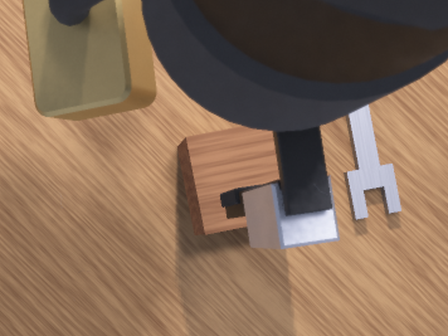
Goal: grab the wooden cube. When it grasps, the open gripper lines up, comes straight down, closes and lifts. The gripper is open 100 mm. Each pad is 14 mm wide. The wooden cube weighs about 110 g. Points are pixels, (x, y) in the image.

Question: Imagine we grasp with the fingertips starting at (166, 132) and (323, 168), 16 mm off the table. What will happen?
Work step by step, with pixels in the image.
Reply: Way in: clear.
The fingers overlap it by 41 mm from their tips.
Width at the pads: 62 mm
Once gripped, the pads press on it about 10° from head-on.
Weight: about 110 g
Center of mass: (236, 179), 21 mm horizontally from the middle of where it's gripped
The pads can hold that.
Answer: It's held firmly, and lifts cleanly.
